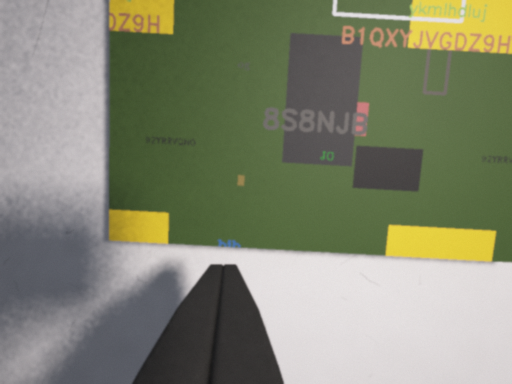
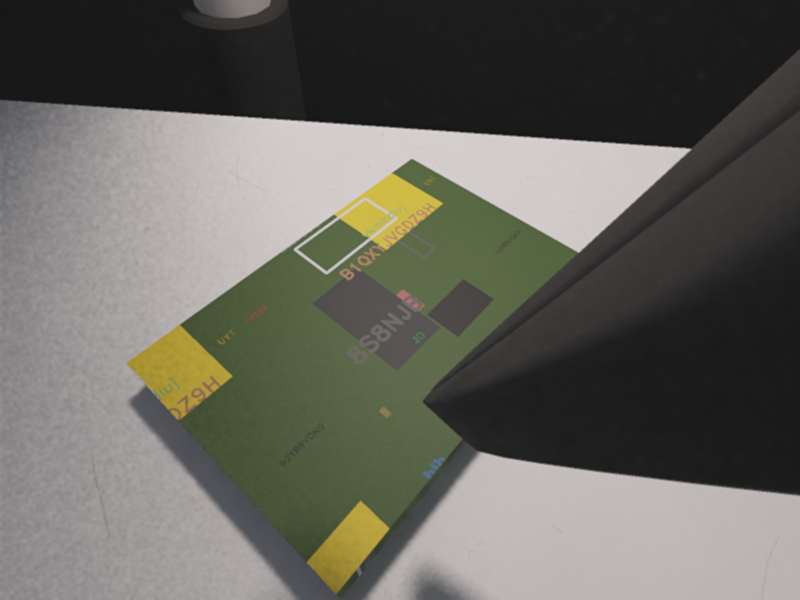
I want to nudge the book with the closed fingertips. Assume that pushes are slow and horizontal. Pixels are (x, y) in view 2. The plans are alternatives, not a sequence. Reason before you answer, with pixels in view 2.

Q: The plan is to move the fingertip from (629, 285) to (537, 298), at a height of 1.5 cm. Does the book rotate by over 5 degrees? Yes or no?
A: Center of mass: (385, 322)
Looking along the push, its line passes 0.1 cm left of the center of mass.
The fingertip meets that side 51° from head-on, so it slides along it, and the force ends up right of the center of mass.
That turns it counterclockwise.
Answer: Yes

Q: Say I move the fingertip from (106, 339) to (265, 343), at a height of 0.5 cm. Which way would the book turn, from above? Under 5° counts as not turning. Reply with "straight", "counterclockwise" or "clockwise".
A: Center of mass: (385, 322)
Looking along the push, its line passes 1.0 cm right of the center of mass.
Pushing on the right turns it counterclockwise.
Answer: counterclockwise

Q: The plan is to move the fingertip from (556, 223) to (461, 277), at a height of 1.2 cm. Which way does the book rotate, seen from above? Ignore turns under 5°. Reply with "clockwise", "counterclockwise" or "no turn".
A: Center of mass: (385, 322)
The line of the push goes through the center of mass.
That leaves almost no lever to turn it.
Answer: no turn

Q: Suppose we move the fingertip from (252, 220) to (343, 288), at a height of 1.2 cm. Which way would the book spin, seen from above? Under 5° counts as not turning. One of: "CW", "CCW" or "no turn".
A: Center of mass: (385, 322)
The line of the push goes through the center of mass.
That leaves almost no lever to turn it.
Answer: no turn

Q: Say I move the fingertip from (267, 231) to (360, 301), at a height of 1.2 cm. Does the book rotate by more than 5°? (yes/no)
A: Center of mass: (385, 322)
The line of the push goes through the center of mass.
That leaves almost no lever to turn it.
Answer: no
